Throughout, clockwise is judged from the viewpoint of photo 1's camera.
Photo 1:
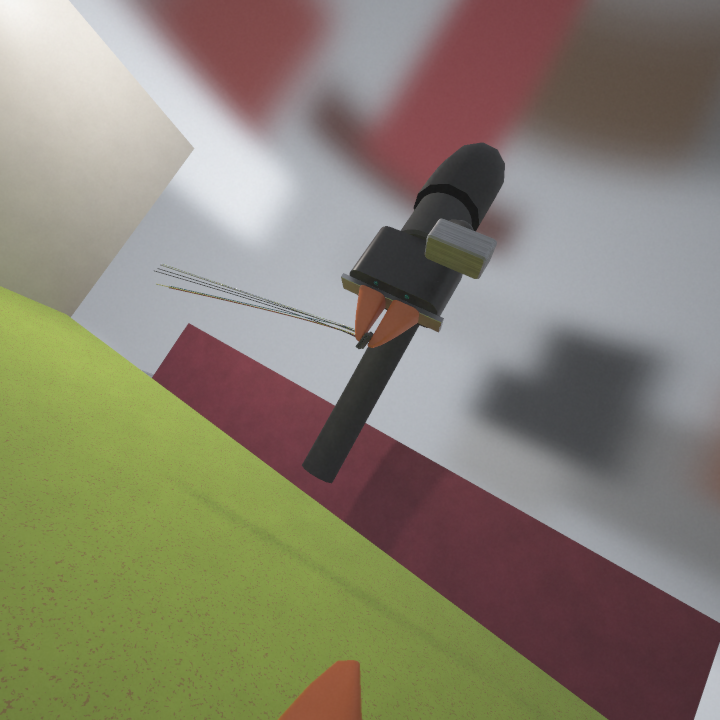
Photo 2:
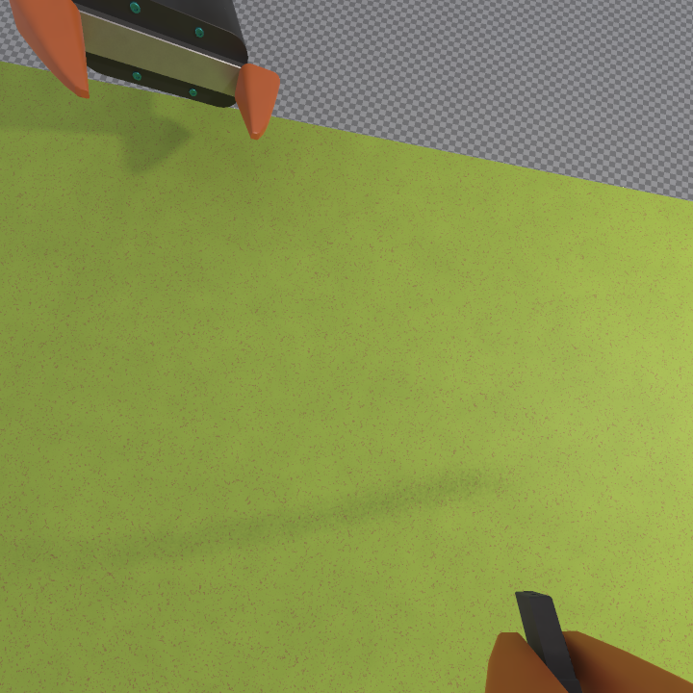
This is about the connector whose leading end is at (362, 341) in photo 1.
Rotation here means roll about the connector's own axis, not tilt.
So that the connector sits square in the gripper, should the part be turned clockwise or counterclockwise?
counterclockwise
